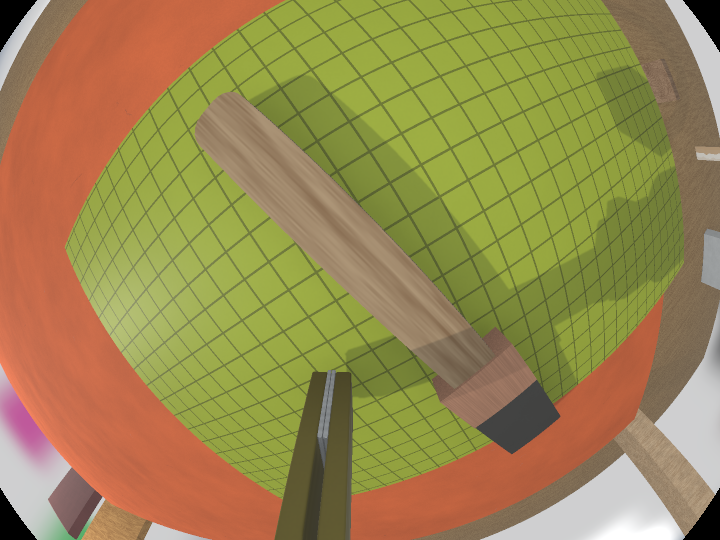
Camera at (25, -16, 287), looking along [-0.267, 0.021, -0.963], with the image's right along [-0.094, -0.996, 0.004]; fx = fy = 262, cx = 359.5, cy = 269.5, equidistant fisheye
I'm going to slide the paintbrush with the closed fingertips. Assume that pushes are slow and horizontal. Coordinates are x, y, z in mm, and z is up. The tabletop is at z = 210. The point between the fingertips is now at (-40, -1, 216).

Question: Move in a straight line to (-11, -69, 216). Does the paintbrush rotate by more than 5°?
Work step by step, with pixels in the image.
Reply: The push goes from (333, 394) to (523, 300).
In the image, it goes mostly right.
The center of mass is at (453, 347).
The push's line passes above the center of mass.
Pushing right, above the center of mass, turns it clockwise.
Answer: Yes.

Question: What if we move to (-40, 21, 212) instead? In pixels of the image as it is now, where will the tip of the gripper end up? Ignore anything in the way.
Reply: (279, 387)

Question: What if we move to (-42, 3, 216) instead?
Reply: (325, 397)

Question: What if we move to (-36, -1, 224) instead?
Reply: (330, 402)

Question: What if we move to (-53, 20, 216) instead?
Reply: (288, 418)
